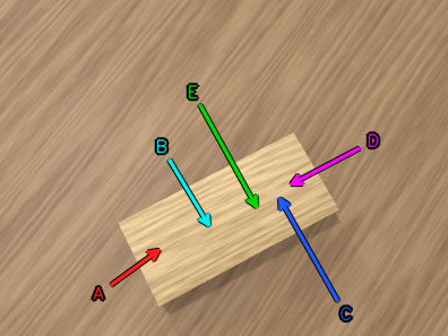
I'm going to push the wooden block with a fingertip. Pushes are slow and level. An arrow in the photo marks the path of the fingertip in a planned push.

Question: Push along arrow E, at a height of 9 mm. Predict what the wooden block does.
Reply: It slides, and turns clockwise by about 35° (seen from above).

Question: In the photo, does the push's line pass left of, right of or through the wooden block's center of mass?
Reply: Right of it

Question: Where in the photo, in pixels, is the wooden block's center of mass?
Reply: (226, 218)

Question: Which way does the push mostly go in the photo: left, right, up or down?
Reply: down

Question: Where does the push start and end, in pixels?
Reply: From (200, 105) to (256, 206)
